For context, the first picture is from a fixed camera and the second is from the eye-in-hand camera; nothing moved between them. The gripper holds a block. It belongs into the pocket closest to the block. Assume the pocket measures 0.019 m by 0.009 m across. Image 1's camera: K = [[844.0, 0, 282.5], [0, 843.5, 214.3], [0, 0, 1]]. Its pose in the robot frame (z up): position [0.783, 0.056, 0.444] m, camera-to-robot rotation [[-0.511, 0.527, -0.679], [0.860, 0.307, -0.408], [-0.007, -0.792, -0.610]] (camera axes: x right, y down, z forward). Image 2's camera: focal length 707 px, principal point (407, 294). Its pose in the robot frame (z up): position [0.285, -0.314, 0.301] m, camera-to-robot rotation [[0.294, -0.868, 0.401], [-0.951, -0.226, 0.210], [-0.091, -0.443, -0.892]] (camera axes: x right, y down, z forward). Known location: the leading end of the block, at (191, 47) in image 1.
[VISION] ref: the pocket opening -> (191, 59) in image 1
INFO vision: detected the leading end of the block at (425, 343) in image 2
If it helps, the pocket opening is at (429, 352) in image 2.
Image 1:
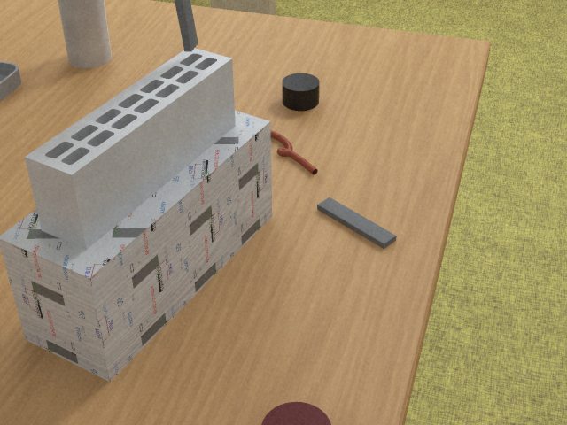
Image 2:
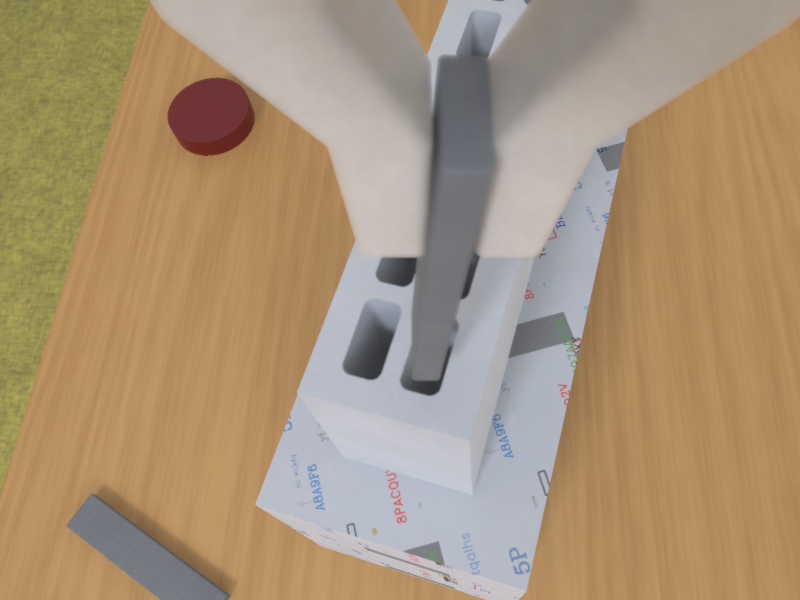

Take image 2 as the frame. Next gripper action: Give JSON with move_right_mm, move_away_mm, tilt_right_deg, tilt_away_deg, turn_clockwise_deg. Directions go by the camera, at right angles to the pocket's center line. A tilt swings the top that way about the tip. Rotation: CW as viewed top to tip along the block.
{"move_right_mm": 0.6, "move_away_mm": 1.4, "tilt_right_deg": -7, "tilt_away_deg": 4, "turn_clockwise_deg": 17}
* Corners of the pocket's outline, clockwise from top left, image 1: (178, 63), (193, 52), (203, 55), (188, 66)
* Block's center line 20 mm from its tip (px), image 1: (186, 21)
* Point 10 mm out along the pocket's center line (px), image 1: (190, 46)
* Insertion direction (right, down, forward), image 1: [0.01, 0.79, 0.61]
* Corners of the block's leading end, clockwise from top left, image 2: (411, 308), (438, 308), (440, 380), (411, 380)
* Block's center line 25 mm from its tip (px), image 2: (434, 294)
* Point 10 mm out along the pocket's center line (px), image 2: (426, 334)
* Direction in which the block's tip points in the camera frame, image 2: [-0.04, 0.40, 0.91]
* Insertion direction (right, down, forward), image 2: [0.09, 0.44, 0.89]
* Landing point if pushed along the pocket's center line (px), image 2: (428, 359)
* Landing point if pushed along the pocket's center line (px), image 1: (192, 58)
